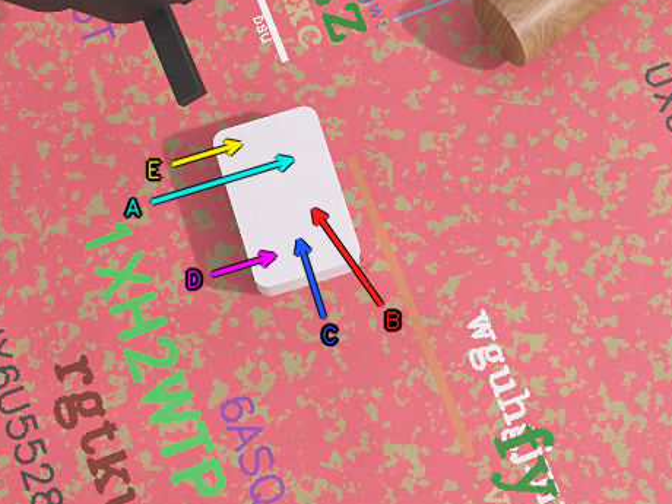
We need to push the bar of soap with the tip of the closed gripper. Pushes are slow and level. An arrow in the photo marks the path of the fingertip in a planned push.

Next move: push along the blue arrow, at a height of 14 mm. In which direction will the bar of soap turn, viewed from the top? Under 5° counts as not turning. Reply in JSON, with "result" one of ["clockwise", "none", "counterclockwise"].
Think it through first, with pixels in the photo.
The push goes from [323, 316] to [299, 241].
In the photo, it goes mostly up.
The center of mass is at [287, 201].
The push's line passes through the center of mass.
Pushing up, through the center of mass, slides it with almost no turn.
Answer: {"result": "none"}
